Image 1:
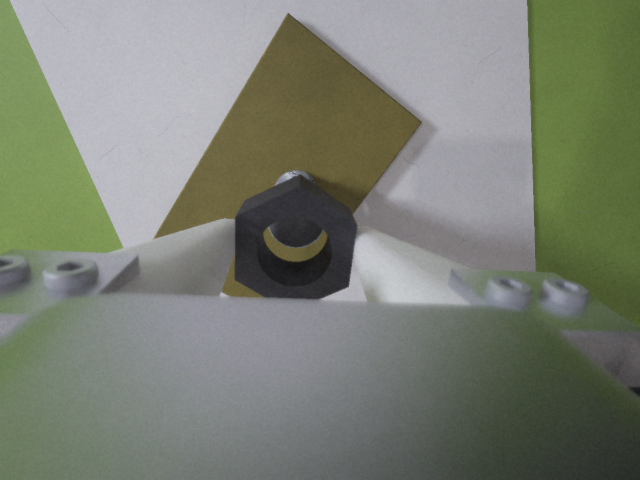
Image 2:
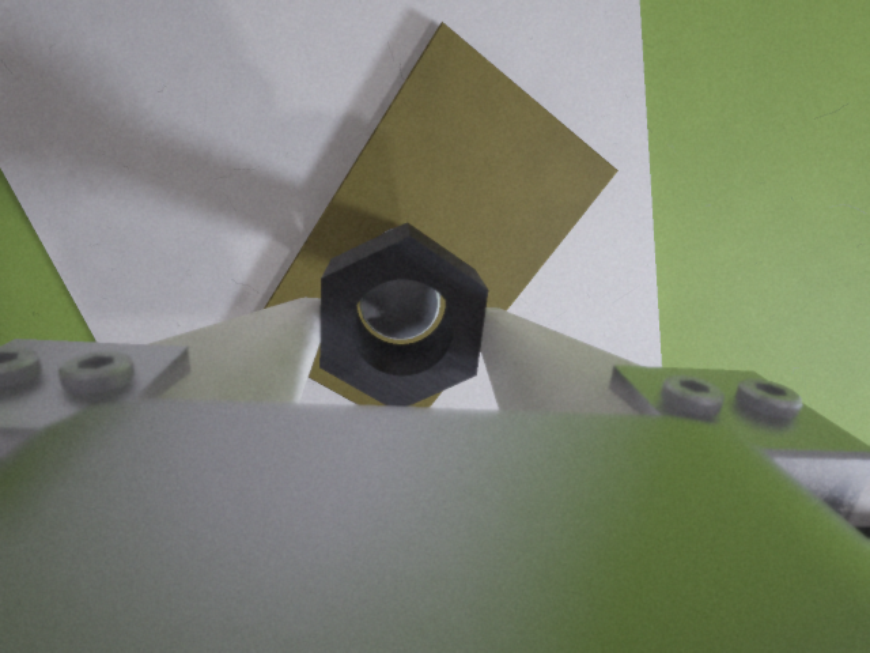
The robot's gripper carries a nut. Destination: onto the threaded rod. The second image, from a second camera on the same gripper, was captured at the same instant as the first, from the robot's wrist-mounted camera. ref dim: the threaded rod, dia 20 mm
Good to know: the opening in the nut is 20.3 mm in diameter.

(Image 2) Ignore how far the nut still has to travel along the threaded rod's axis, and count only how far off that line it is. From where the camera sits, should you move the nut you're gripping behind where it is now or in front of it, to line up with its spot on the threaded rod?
Behind

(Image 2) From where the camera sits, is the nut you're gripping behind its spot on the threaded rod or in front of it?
In front
